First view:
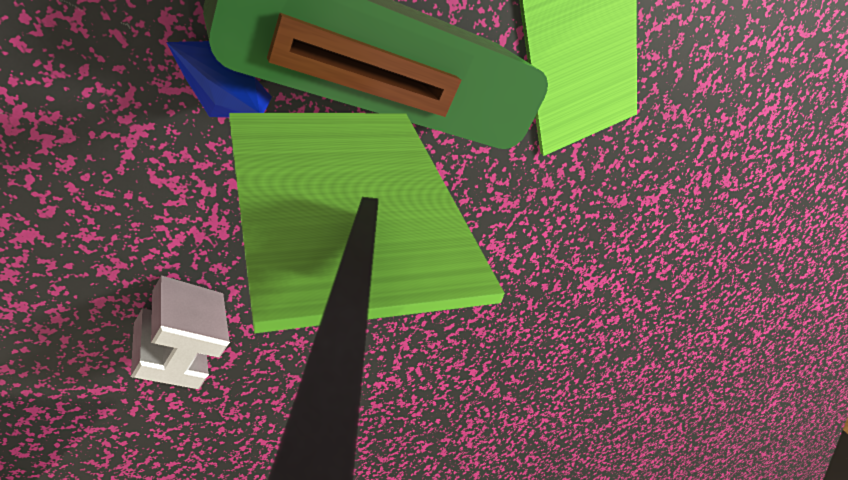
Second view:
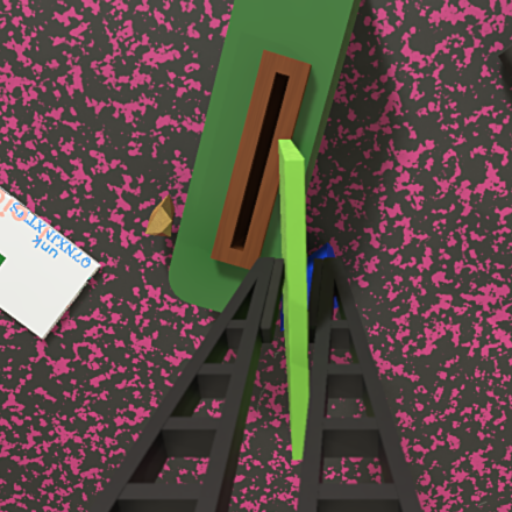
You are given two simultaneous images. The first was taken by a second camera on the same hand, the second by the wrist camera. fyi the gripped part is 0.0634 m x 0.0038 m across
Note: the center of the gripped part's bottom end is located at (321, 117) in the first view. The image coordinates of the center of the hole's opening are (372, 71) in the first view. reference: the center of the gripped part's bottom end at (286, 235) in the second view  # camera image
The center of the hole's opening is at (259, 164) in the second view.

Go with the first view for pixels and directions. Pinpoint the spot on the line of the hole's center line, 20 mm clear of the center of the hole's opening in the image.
(387, 89)

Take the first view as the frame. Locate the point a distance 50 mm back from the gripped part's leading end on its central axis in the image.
(350, 201)

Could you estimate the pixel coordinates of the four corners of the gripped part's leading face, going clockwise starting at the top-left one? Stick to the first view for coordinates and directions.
(229, 112), (405, 113), (404, 121), (229, 122)

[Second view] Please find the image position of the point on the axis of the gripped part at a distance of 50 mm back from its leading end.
(291, 268)

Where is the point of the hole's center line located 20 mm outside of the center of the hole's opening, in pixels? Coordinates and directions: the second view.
(249, 166)

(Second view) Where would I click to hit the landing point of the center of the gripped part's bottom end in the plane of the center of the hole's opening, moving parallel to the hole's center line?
(292, 228)

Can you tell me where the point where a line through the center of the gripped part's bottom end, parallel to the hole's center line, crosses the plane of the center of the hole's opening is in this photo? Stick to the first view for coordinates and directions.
(312, 100)

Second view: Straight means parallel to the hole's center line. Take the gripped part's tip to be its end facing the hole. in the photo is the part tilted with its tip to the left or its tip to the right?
left

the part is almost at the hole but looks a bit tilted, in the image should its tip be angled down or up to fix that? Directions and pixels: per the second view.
its tip should be angled down.

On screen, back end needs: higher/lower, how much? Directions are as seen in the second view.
Higher, 2°

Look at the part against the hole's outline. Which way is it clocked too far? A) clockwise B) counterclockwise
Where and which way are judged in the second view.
B

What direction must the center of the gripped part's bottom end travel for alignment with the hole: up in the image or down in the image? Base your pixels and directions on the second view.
Up

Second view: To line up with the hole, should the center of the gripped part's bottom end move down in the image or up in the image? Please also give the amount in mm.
Up, 23.1 mm

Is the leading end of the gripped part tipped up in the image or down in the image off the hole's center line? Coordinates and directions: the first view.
Up
